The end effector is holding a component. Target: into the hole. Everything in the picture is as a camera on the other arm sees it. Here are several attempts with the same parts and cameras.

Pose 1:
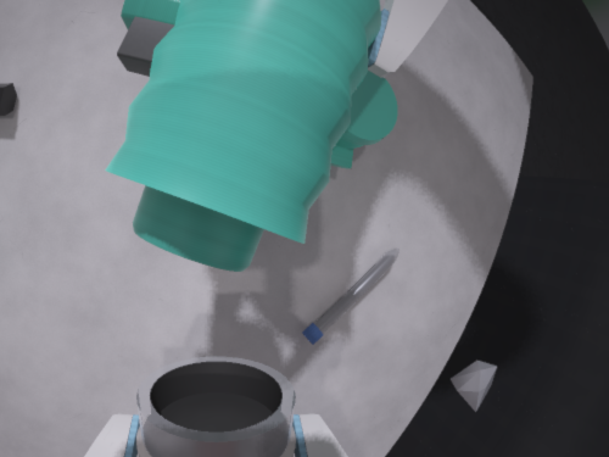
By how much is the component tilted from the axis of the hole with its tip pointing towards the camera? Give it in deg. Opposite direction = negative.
-2
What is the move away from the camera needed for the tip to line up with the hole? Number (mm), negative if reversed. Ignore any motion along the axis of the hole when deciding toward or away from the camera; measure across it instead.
-5
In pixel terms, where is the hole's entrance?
(216, 390)
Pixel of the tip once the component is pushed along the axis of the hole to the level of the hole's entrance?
(192, 379)

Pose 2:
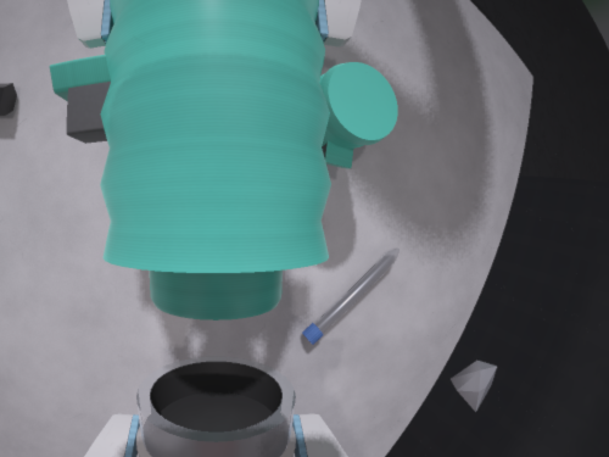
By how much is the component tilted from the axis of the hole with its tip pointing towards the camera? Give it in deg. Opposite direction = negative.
0
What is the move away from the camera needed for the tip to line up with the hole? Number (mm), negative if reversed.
0
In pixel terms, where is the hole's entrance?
(216, 390)
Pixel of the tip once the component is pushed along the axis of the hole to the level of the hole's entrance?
(216, 390)

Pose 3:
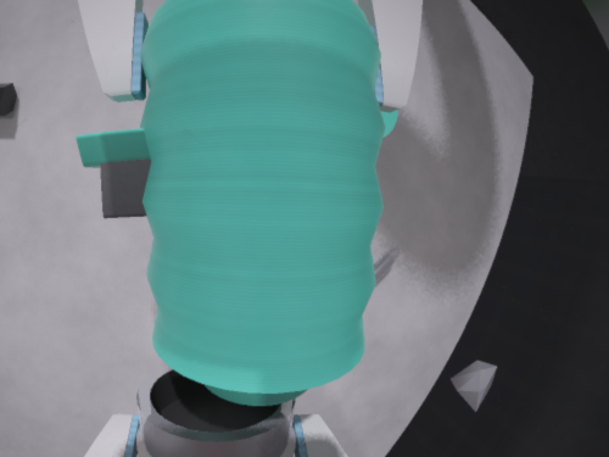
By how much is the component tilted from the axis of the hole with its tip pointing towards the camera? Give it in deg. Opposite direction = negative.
-5
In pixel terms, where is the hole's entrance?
(216, 390)
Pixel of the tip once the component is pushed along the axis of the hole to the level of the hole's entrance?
(255, 391)
